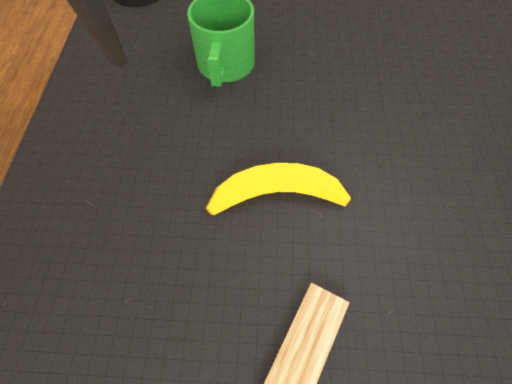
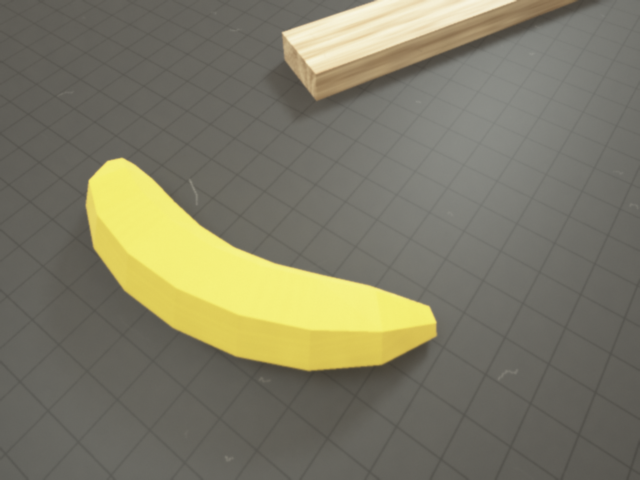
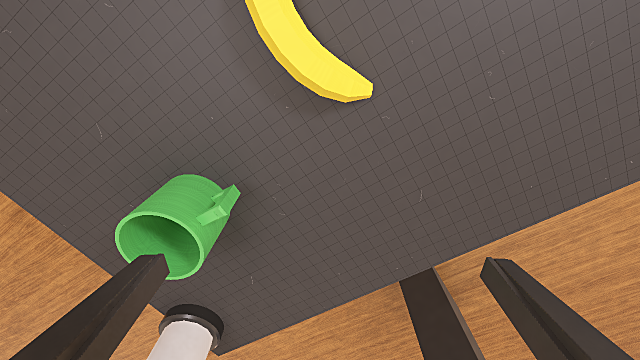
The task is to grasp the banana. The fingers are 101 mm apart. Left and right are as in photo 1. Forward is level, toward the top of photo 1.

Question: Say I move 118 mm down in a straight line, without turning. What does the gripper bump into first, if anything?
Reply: Nothing
